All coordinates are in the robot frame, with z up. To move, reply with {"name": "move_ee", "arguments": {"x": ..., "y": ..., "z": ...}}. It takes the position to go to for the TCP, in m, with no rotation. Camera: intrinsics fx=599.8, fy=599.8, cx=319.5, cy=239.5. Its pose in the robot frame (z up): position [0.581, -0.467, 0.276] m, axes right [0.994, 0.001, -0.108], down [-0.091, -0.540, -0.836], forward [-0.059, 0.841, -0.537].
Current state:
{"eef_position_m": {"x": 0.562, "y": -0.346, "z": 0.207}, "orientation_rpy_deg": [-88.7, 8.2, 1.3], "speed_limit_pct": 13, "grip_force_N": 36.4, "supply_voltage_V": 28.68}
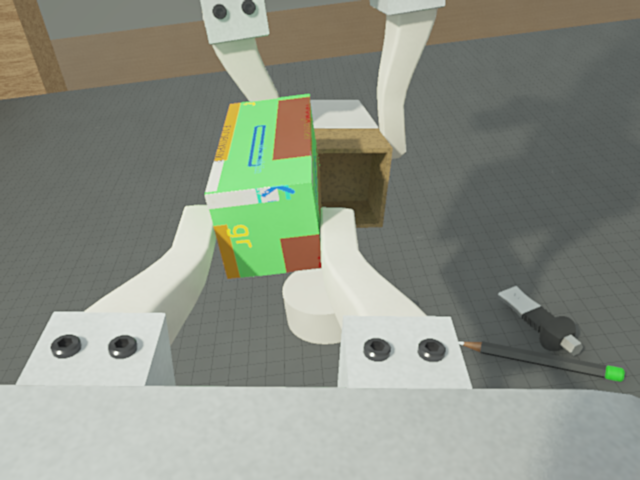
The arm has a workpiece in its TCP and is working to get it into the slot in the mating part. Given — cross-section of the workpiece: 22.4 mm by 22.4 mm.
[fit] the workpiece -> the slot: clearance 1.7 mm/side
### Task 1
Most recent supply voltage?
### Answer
28.68 V
